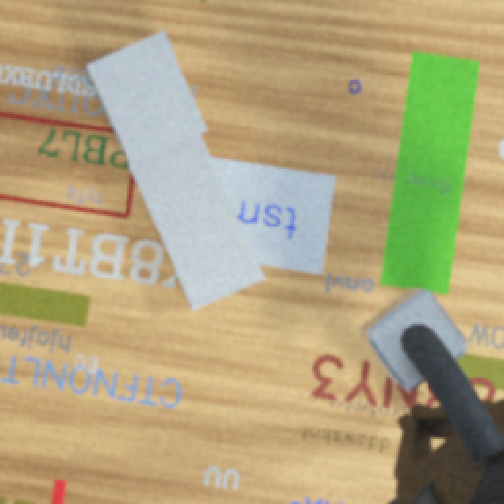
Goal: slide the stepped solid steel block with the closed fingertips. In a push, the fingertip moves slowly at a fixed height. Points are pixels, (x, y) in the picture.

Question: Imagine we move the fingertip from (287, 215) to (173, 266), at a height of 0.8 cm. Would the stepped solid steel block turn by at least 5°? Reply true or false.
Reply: true
